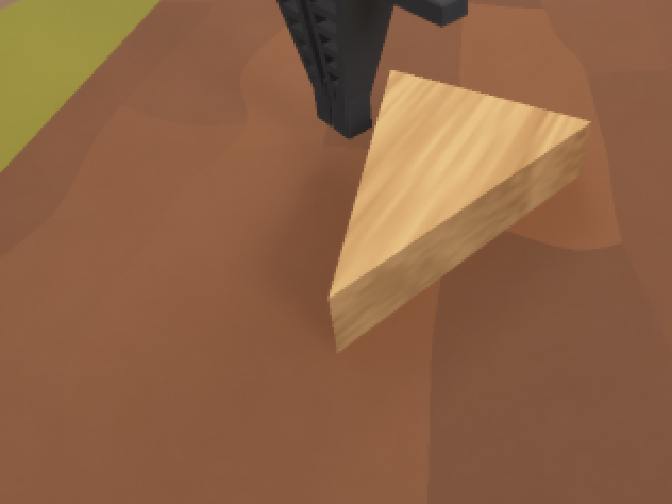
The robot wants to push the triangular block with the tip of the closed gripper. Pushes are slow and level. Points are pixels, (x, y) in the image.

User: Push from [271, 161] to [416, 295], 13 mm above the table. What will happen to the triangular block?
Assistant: It slides, and turns counterclockwise by about 25° (seen from above).
